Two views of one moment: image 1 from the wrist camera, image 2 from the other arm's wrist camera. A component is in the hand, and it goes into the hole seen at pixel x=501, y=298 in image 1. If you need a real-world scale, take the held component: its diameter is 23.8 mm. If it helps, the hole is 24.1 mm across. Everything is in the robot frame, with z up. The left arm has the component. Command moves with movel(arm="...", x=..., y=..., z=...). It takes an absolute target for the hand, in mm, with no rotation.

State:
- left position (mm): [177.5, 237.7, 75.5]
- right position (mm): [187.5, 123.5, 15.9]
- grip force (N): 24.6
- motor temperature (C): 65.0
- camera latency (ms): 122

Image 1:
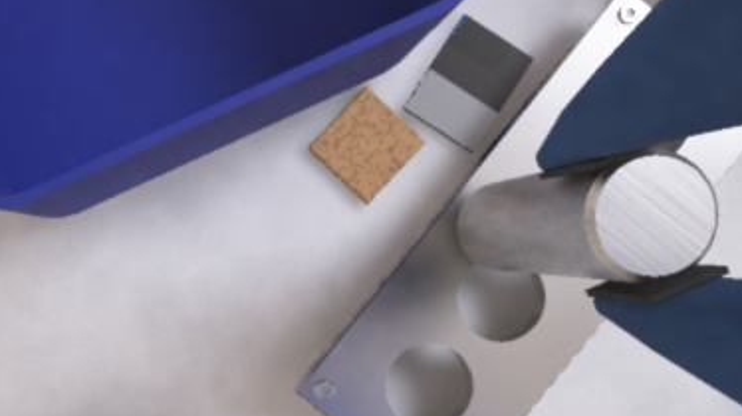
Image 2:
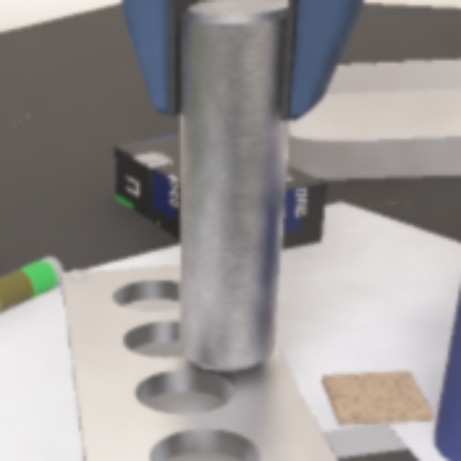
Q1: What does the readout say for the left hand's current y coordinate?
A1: 237.7 mm
